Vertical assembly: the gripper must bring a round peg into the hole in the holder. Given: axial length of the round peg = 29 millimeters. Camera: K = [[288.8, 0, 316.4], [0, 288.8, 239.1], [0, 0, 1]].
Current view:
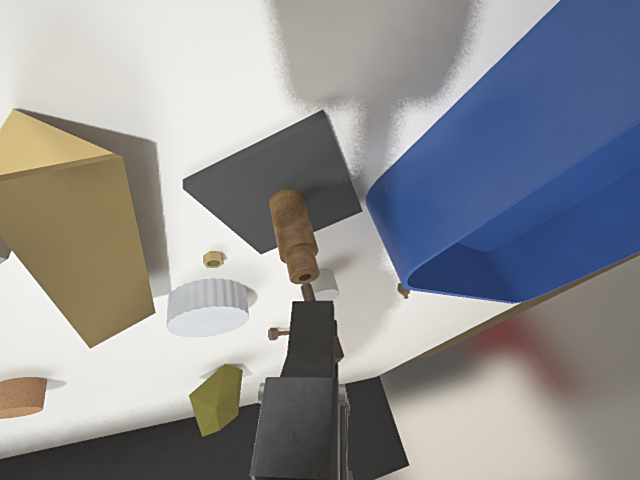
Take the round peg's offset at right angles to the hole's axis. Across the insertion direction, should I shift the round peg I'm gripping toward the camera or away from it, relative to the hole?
I should shift it toward the camera.
